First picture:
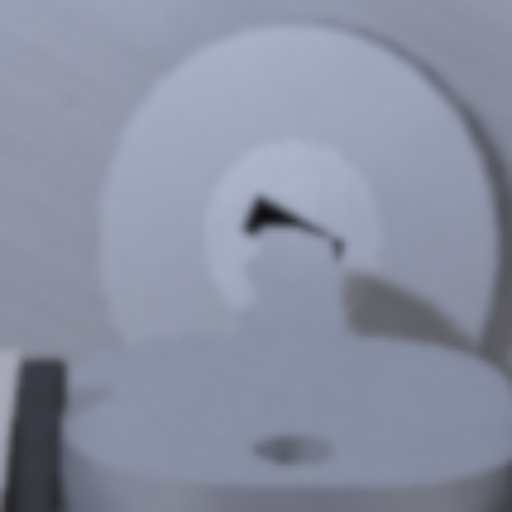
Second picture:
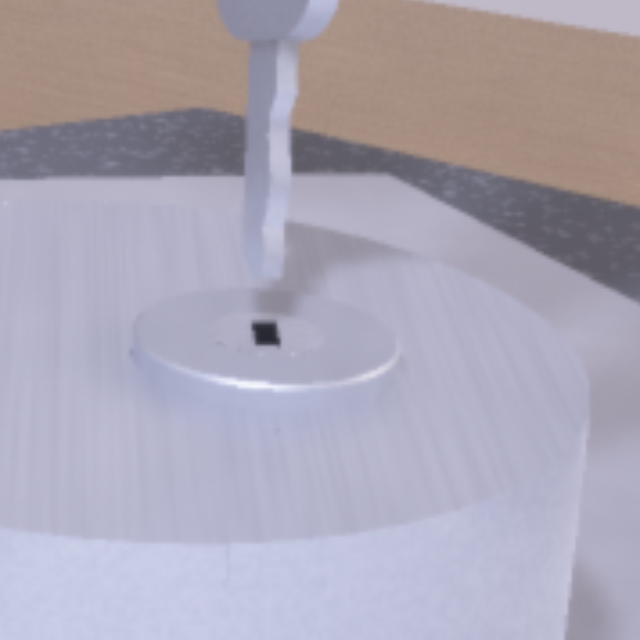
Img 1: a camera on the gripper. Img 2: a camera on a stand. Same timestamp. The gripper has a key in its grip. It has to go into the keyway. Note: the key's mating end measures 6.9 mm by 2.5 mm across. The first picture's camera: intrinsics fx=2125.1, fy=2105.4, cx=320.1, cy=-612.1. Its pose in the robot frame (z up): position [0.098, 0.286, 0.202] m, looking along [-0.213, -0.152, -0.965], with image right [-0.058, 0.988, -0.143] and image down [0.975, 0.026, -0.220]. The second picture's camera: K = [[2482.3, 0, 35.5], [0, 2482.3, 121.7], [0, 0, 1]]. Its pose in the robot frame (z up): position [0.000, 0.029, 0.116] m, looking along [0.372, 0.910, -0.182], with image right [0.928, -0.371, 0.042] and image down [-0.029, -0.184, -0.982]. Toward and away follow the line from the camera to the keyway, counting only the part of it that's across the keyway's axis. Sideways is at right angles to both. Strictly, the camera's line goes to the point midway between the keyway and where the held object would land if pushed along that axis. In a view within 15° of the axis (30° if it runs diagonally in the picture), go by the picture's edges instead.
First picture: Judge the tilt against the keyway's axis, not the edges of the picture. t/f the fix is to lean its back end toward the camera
false
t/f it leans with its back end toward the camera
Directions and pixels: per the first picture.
true
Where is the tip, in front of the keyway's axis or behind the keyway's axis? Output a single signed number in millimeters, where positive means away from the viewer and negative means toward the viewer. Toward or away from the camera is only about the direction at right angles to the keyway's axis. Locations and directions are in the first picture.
-1
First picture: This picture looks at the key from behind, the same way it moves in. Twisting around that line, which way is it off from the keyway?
Counterclockwise.
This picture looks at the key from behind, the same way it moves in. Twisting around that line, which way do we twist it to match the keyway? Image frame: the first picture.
Clockwise.
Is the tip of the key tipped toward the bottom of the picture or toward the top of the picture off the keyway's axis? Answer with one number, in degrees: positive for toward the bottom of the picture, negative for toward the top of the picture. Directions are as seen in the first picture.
-13.2
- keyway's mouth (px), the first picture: (293, 236)
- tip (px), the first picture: (278, 246)
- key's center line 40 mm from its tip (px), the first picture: (293, 458)
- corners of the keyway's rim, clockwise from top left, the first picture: (257, 192), (346, 243), (328, 281), (240, 230)
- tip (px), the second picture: (266, 278)
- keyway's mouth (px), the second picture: (265, 333)
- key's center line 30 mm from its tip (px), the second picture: (276, 4)
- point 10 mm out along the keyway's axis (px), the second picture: (272, 248)
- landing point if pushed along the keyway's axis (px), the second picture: (262, 332)
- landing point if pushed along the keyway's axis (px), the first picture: (301, 235)
